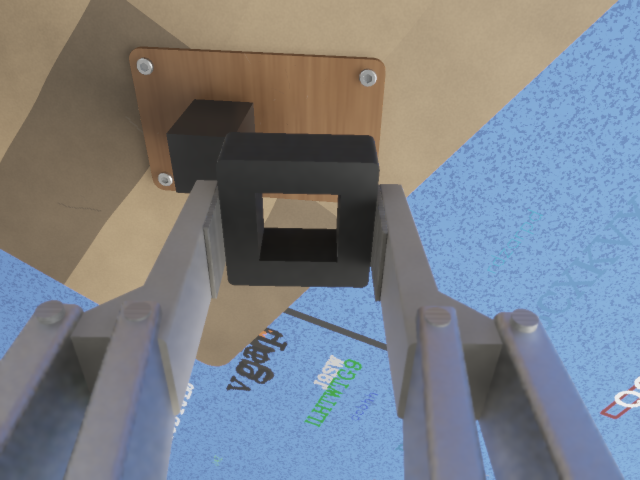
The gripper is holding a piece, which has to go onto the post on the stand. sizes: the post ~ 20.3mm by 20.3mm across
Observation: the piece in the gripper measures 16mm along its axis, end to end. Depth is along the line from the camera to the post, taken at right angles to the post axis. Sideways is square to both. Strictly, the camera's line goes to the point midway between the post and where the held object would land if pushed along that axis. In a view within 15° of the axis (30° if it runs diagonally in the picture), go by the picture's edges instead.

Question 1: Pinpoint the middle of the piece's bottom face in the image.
(300, 197)
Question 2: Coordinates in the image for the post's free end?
(203, 166)
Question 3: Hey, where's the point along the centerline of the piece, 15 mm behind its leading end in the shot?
(298, 227)
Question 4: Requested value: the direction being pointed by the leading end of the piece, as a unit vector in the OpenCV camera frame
[0.00, -0.59, 0.81]
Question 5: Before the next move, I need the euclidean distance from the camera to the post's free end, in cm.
16.8 cm
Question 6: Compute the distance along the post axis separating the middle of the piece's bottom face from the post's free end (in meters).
0.0144 m
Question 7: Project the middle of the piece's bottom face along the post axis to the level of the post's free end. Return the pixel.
(307, 172)
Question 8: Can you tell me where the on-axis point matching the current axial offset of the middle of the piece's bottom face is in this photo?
(188, 190)
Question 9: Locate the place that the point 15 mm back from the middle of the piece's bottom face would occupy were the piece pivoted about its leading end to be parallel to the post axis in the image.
(291, 227)
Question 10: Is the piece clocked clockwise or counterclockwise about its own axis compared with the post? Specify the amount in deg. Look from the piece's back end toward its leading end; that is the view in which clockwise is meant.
0 degrees
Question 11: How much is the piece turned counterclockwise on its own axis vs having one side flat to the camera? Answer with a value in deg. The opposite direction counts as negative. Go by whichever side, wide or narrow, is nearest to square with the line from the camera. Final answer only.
3
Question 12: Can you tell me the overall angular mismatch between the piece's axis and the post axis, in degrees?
6 degrees
